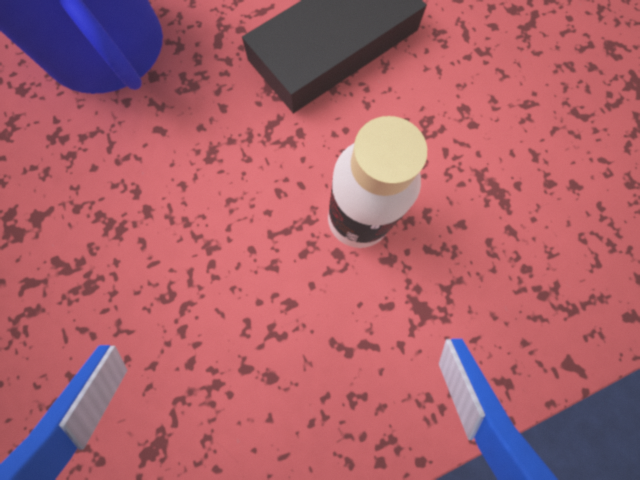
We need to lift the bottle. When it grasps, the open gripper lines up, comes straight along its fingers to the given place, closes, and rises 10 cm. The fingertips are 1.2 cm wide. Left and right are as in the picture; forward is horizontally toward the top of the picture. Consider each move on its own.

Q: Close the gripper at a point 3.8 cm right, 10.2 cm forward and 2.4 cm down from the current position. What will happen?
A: It's held firmly, and lifts cleanly.

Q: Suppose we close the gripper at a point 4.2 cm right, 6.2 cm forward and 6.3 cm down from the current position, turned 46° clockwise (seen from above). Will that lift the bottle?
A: Yes.

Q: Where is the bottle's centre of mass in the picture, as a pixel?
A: [369, 195]

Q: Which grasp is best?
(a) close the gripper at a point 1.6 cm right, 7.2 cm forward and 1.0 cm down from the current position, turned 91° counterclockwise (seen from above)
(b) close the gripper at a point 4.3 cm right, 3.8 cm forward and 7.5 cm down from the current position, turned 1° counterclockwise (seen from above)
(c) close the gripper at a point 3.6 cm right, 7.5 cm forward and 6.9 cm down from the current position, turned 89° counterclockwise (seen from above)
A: (c)

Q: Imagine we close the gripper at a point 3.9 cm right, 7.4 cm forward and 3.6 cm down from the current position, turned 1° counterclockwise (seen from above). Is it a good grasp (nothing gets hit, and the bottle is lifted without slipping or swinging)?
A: Yes.

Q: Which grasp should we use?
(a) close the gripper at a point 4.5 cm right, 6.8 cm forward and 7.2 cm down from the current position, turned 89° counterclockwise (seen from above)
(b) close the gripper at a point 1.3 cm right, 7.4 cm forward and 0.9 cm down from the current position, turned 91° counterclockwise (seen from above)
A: (a)

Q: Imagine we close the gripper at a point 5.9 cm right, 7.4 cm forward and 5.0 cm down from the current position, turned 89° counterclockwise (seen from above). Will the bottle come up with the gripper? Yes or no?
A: No

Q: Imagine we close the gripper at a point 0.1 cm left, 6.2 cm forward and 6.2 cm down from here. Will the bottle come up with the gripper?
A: No

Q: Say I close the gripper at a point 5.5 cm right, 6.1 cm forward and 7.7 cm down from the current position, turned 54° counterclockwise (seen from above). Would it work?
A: No.
